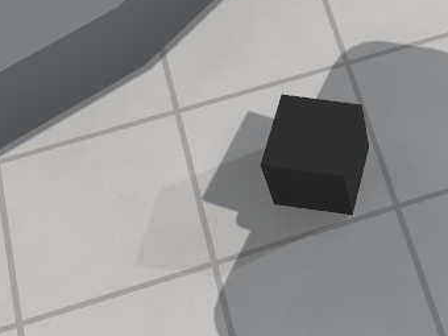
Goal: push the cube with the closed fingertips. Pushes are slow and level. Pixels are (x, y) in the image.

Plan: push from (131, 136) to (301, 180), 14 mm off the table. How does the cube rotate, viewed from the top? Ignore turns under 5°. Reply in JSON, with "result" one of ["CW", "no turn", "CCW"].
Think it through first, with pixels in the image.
In the image, it goes mostly right.
The center of mass is at (317, 155). Projected to the push's height, it's at (316, 149).
The push's line passes below the center of mass.
Pushing right, below the center of mass, turns it counterclockwise.
Answer: {"result": "CCW"}
